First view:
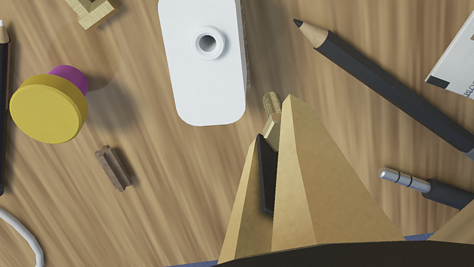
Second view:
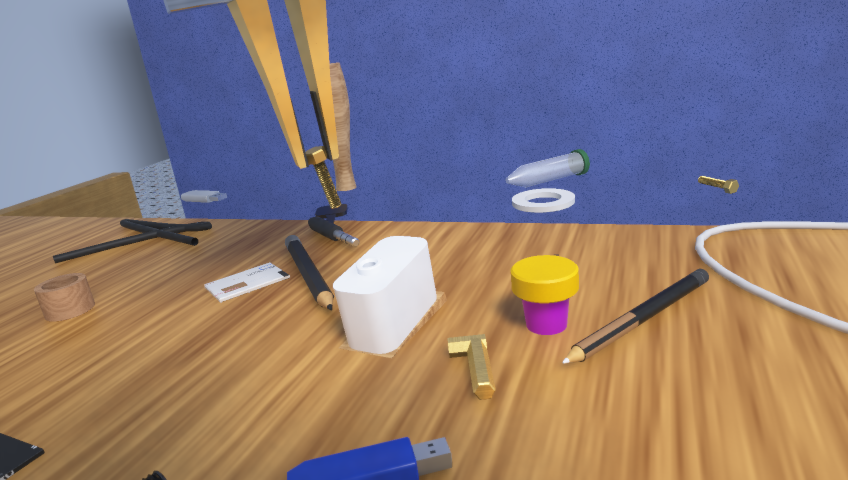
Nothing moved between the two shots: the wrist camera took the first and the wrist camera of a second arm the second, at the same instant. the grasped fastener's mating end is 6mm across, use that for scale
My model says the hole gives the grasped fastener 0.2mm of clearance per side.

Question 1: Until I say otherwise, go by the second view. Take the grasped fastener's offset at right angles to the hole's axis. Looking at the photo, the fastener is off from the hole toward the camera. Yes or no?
No
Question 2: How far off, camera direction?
23.8 mm too far from the camera.
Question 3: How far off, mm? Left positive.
8.9 mm
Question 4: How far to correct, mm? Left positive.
-8.9 mm
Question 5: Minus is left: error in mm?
-8.9 mm
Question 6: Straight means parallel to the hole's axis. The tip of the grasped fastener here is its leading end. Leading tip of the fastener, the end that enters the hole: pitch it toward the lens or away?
Toward the lens
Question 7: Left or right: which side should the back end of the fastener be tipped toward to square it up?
Right
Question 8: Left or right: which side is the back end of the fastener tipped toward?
Left
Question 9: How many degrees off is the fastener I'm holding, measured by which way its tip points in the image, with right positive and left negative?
8°
